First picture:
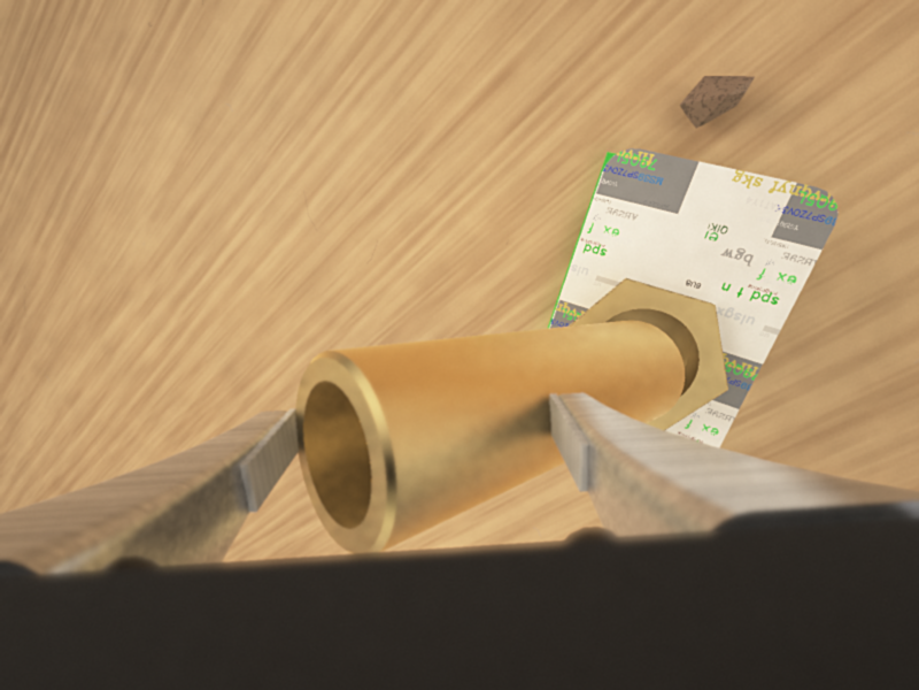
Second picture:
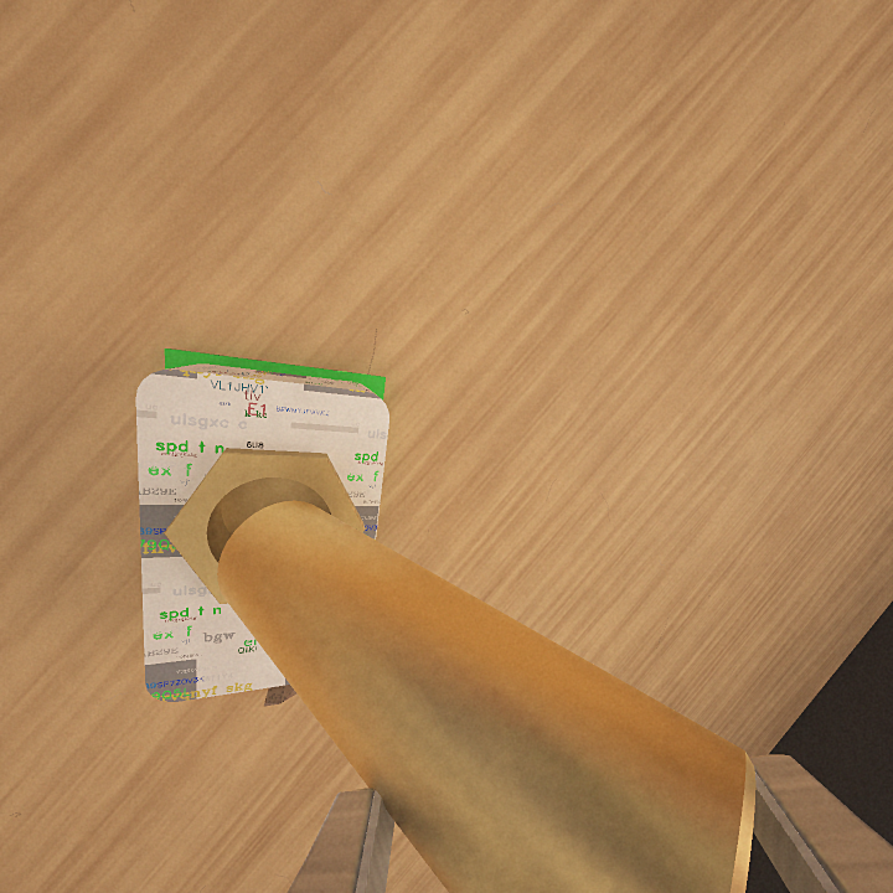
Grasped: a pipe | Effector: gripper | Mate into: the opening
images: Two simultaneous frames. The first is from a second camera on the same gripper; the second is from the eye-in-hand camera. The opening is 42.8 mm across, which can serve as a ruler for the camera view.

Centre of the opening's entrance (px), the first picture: [640, 360]
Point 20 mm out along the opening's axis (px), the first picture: [644, 373]
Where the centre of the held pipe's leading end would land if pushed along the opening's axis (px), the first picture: [629, 358]

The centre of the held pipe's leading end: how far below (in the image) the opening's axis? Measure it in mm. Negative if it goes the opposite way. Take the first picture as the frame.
-0.3
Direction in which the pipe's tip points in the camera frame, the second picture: [-0.74, -0.18, 0.65]
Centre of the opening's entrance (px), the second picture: [273, 531]
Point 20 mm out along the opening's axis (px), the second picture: [267, 559]

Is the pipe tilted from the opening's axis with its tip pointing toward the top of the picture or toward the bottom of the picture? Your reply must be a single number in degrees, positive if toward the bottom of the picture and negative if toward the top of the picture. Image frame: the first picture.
3.5

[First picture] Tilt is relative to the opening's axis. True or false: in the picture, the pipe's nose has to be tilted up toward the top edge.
True
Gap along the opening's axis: 20.1 mm
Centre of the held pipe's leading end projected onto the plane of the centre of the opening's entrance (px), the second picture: [286, 528]

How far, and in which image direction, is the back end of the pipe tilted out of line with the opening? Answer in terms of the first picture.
27.9° to the left
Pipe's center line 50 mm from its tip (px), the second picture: [375, 635]
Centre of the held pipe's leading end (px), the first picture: [630, 371]
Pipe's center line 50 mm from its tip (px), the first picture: [551, 393]
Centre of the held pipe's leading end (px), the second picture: [282, 556]
